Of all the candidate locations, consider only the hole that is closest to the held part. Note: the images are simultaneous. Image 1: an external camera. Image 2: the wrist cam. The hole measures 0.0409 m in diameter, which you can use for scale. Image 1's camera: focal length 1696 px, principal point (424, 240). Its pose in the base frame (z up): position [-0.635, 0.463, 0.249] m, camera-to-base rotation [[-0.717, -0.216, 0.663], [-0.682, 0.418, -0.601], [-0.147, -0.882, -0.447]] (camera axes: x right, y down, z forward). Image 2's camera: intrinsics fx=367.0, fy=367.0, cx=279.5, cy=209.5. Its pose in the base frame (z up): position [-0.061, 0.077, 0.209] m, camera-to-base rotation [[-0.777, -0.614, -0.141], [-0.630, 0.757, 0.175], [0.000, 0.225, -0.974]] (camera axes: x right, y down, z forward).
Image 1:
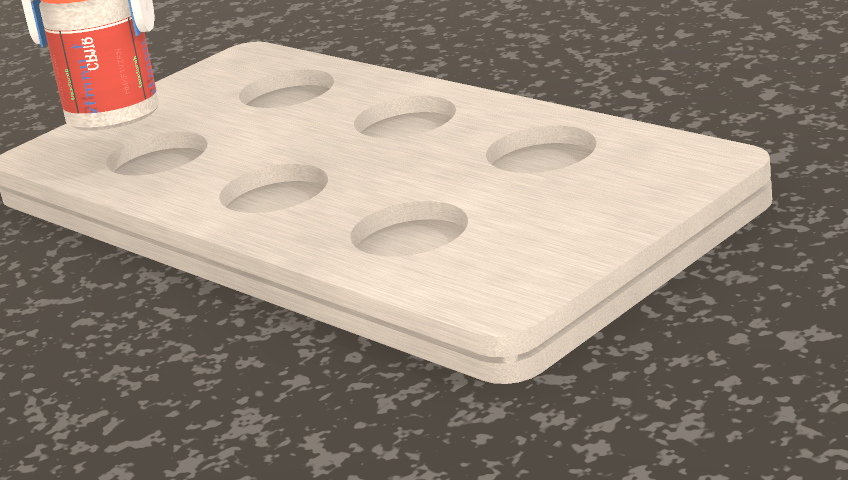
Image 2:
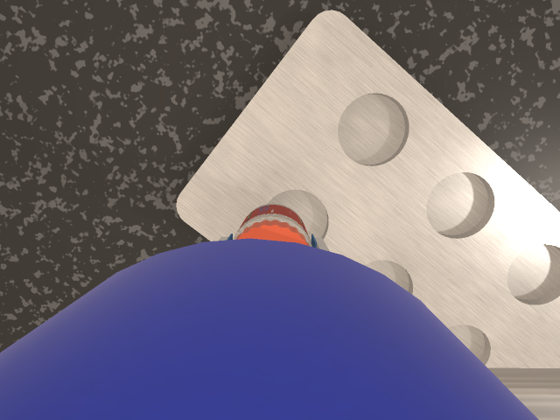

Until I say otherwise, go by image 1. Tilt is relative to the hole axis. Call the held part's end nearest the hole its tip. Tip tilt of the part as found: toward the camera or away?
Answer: As found, the tip is tilted 5° toward the camera.
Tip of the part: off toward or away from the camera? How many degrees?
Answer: Toward, 5°
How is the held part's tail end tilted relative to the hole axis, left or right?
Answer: right
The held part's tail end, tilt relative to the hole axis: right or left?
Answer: right
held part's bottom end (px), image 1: (113, 116)
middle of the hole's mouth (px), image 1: (156, 153)
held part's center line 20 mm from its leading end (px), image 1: (102, 67)
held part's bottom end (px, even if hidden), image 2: (273, 235)
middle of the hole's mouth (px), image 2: (295, 222)
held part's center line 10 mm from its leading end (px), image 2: (272, 239)
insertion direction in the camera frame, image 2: [0.00, -0.22, 0.97]
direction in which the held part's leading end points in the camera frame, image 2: [0.00, -0.14, 0.99]
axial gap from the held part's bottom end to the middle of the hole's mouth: 18.4 mm
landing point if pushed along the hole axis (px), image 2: (273, 226)
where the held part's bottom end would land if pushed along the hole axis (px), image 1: (124, 159)
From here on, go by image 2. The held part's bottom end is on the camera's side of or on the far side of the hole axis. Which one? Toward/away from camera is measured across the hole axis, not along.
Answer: far side
